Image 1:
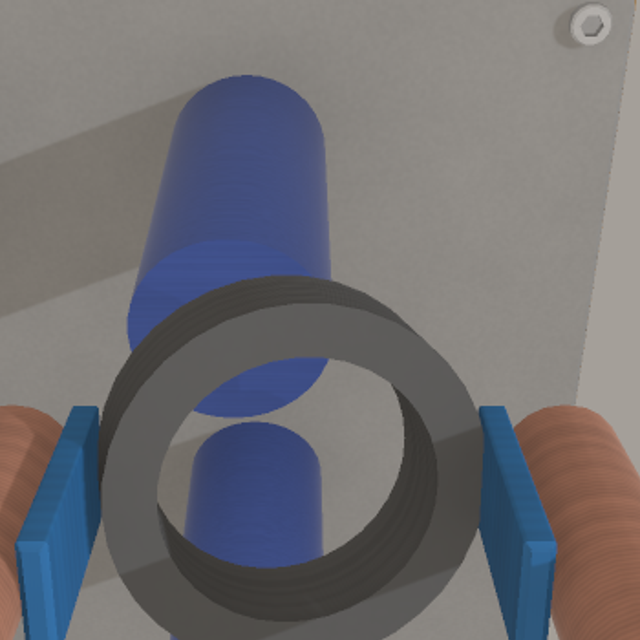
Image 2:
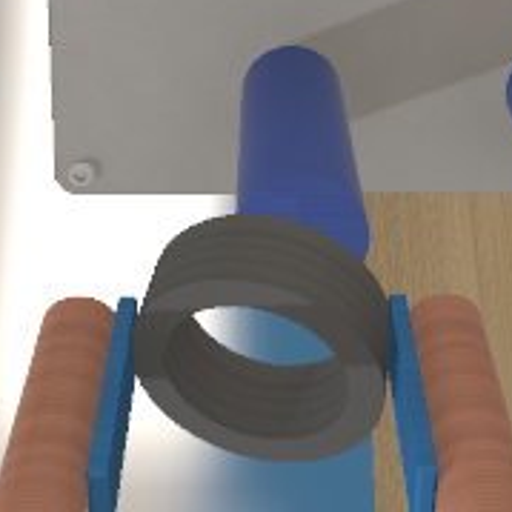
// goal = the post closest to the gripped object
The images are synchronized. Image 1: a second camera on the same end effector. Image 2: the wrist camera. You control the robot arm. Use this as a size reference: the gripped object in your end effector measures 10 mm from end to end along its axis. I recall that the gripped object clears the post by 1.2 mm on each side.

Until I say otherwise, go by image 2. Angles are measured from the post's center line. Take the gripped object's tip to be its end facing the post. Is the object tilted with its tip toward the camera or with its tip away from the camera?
It's tilted 14° with its tip toward the camera.

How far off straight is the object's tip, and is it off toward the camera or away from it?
14°, toward the camera

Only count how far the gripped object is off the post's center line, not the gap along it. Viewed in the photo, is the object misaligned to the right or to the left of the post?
Left

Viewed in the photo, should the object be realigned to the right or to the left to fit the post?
Right

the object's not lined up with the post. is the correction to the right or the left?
to the right

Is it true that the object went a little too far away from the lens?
No

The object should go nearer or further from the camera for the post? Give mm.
Further, 2.2 mm.

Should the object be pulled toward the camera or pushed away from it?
pushed

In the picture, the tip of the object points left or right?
right

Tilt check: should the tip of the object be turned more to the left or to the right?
left

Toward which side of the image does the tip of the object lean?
Right
